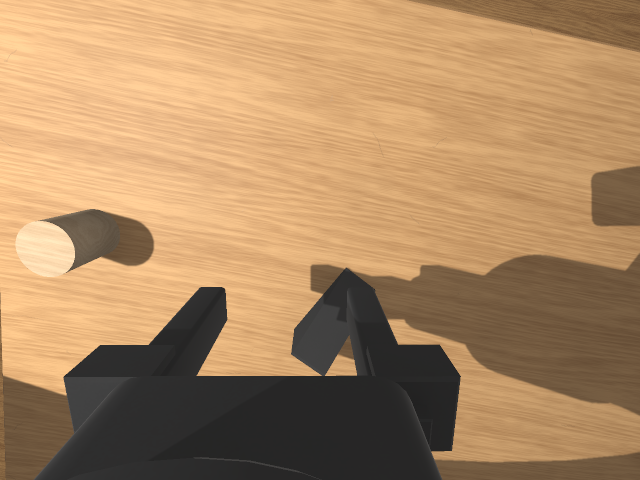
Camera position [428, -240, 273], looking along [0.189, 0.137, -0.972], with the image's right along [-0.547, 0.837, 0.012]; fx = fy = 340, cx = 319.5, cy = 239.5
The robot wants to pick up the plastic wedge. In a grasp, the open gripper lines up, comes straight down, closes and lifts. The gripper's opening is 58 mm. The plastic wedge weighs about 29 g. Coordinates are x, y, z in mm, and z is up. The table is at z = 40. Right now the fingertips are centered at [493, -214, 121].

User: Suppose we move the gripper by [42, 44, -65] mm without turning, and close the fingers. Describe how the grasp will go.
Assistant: It's held firmly, and lifts cleanly.

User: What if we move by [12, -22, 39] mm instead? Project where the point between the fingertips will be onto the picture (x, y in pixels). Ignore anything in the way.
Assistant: [211, 344]

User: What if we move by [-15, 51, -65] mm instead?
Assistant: [370, 285]

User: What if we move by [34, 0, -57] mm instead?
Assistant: [266, 308]

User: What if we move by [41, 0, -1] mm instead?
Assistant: [244, 366]
